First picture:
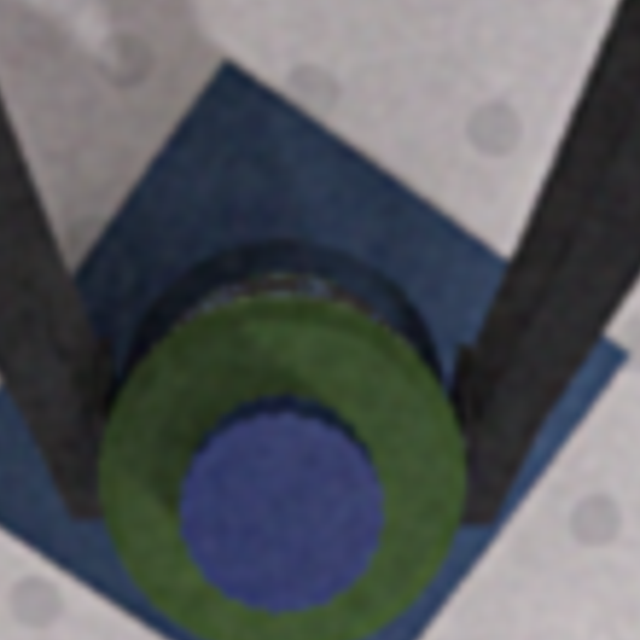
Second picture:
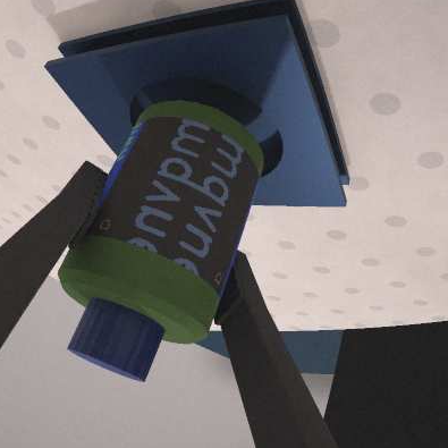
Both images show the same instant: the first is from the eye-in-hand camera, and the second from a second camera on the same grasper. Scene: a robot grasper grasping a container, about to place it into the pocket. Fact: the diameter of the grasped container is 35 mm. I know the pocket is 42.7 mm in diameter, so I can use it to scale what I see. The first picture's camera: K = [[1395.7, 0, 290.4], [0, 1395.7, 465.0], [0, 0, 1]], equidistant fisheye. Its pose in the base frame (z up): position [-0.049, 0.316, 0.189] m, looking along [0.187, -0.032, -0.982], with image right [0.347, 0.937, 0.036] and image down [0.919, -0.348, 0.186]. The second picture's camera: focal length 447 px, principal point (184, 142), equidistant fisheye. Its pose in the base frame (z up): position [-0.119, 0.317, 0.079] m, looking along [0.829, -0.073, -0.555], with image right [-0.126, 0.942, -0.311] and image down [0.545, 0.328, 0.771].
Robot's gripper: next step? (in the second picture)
It's lined up and straight, so push it straight in.
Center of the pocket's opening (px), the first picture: (283, 404)
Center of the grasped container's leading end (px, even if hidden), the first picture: (283, 409)
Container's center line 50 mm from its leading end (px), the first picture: (282, 488)
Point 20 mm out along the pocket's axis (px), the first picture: (288, 429)
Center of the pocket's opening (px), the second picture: (204, 136)
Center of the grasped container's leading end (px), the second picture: (201, 142)
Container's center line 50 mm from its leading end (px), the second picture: (125, 319)
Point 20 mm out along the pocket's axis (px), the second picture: (180, 199)
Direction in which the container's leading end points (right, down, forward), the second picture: [0.34, -0.75, 0.56]
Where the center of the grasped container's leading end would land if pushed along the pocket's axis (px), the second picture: (203, 137)
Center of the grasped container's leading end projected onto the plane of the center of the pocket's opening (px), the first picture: (282, 407)
